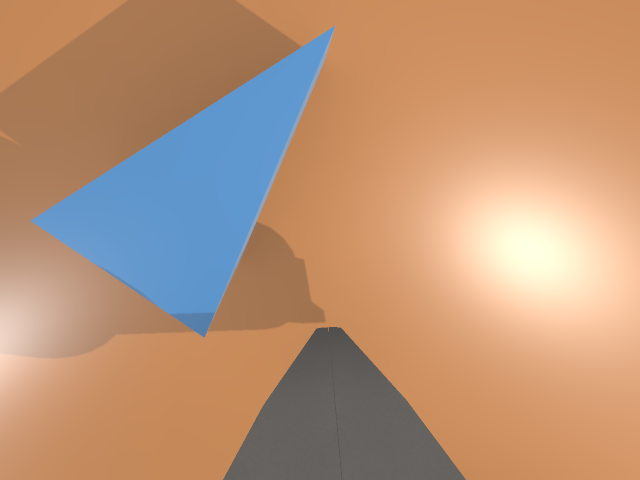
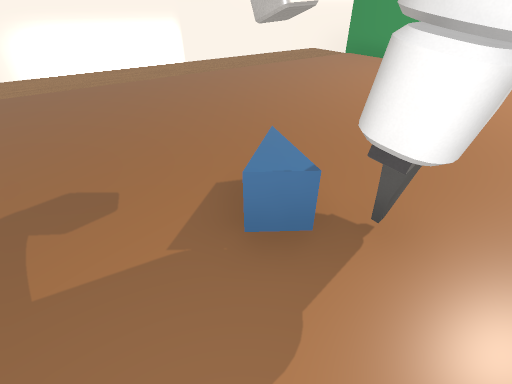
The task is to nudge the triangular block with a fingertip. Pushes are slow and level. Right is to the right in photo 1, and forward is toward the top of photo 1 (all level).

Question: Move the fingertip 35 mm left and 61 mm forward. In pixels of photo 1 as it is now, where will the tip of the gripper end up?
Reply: (211, 160)

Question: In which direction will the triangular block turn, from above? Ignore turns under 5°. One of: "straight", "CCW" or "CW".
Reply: CW
